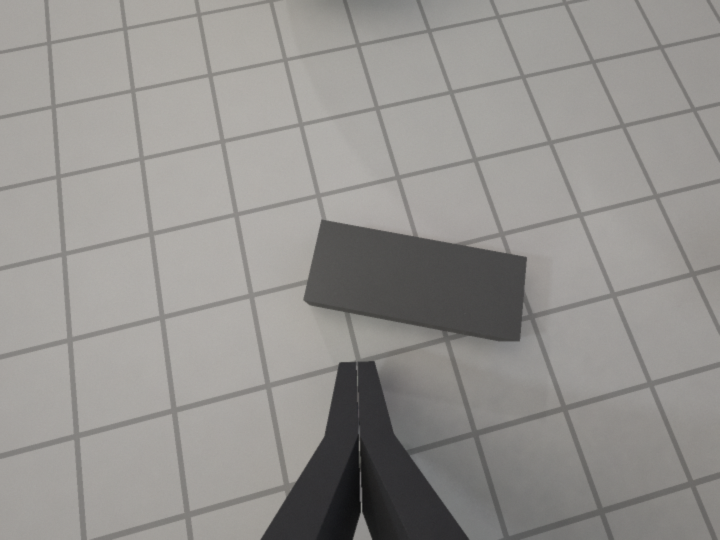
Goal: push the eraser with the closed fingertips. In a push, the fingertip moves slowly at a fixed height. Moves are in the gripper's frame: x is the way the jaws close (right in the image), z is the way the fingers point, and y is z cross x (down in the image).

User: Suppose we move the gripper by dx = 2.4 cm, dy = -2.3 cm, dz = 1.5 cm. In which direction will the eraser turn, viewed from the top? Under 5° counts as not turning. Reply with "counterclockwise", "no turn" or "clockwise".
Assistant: counterclockwise

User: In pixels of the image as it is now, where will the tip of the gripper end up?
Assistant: (443, 286)
